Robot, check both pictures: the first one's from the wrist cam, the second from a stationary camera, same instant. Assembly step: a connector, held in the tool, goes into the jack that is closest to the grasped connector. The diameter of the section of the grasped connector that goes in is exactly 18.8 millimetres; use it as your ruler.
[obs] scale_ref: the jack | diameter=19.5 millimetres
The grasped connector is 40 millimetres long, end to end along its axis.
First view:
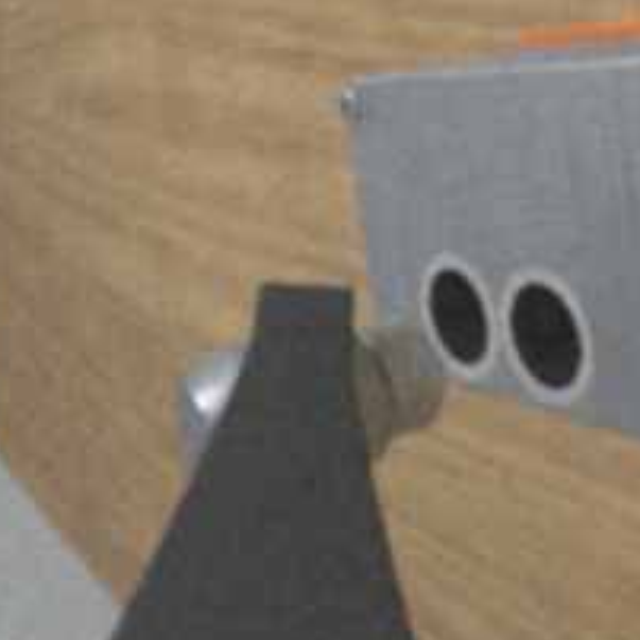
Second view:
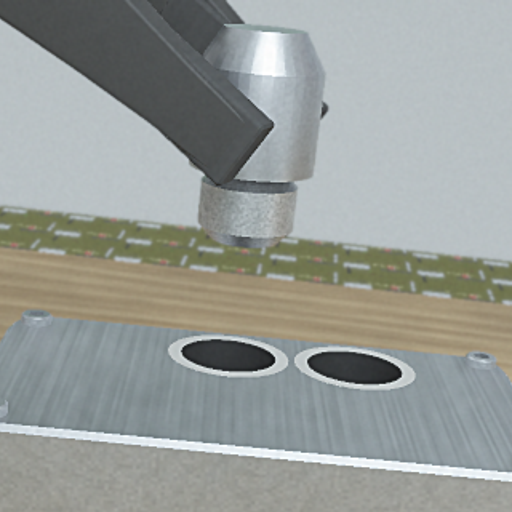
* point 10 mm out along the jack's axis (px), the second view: x=233, y=308
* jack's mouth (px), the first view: x=544, y=336
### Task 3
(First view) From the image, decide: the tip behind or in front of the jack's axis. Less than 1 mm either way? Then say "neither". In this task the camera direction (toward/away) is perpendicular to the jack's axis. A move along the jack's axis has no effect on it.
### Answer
neither
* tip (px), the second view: x=243, y=239
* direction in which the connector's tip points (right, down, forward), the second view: [-0.08, 0.93, 0.35]
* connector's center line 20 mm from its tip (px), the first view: x=314, y=402
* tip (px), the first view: x=422, y=367
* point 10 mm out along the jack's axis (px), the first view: x=498, y=352
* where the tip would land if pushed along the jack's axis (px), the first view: x=541, y=328
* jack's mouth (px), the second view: x=228, y=355
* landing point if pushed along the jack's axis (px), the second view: x=231, y=357
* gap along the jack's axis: 25 mm
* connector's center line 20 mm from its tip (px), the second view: x=254, y=137
